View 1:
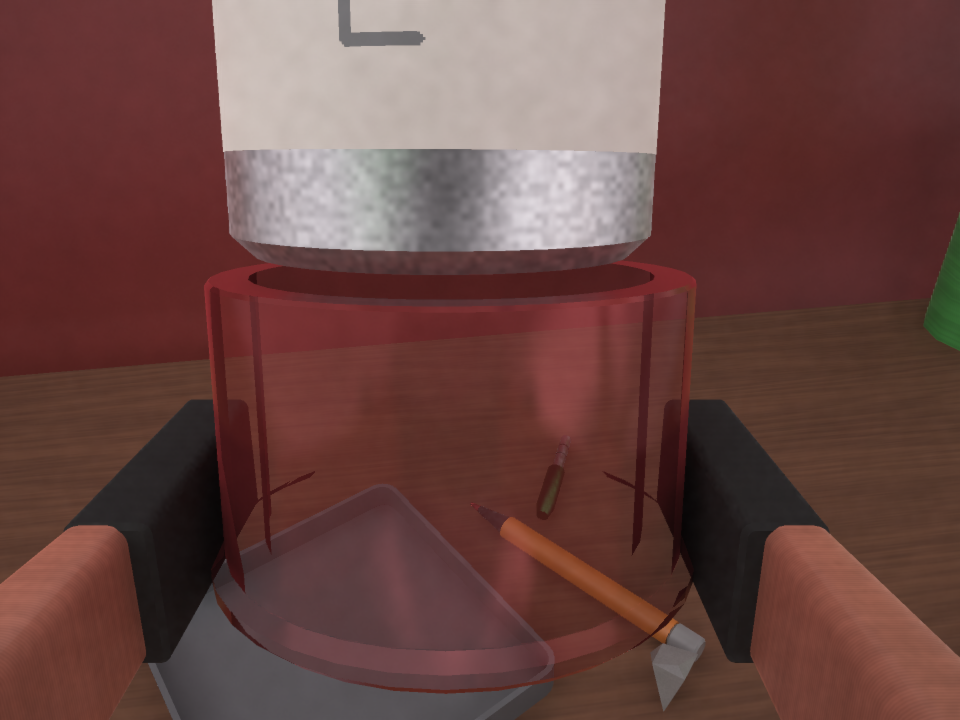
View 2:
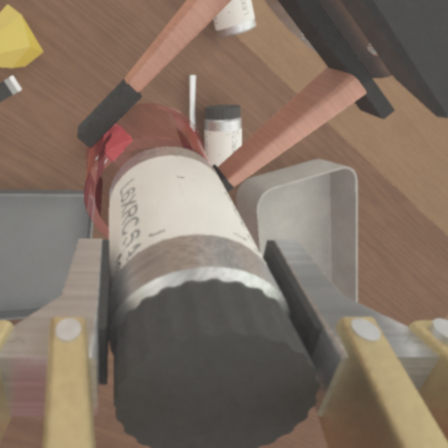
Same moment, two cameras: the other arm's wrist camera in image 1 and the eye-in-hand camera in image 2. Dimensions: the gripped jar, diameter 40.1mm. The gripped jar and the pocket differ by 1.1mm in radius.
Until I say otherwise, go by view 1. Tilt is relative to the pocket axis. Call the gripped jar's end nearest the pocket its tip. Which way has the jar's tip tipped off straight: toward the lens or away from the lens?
Away from the lens, by 2°.
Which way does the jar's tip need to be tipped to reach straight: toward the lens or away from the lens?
Toward the lens, by 2°.
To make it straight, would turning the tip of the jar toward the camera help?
Yes
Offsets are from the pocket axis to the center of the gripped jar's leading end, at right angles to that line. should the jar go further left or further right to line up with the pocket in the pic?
further right
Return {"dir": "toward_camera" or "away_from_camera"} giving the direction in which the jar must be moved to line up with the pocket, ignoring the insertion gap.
{"dir": "away_from_camera"}
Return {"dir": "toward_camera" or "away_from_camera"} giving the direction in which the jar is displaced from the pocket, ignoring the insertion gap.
{"dir": "toward_camera"}
